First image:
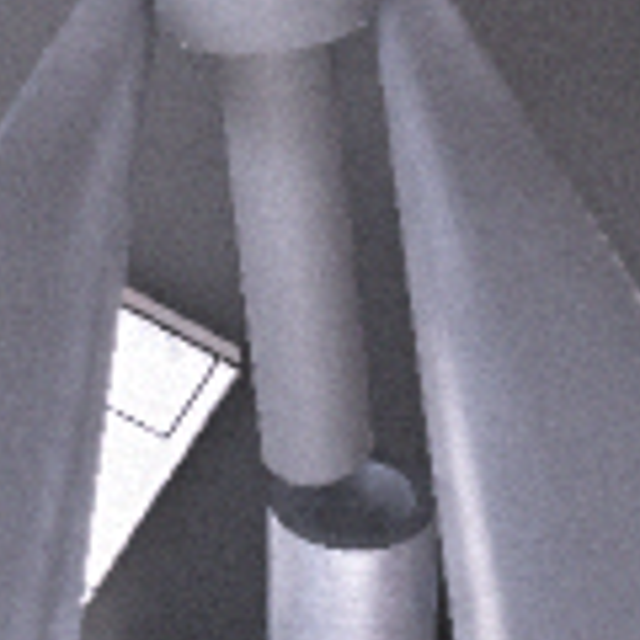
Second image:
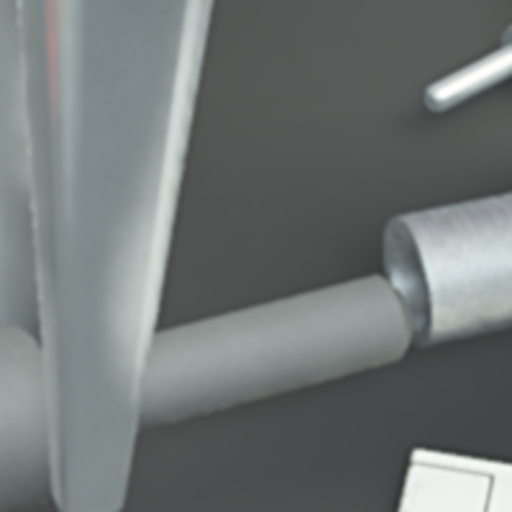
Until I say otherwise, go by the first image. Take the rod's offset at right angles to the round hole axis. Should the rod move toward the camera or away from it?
toward

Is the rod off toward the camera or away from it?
away

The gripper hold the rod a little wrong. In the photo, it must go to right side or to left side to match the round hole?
Right side

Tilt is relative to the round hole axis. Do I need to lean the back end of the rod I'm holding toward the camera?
No.

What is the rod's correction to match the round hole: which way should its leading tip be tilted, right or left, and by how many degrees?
Left, 6 degrees

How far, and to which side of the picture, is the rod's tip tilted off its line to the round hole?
6° to the right
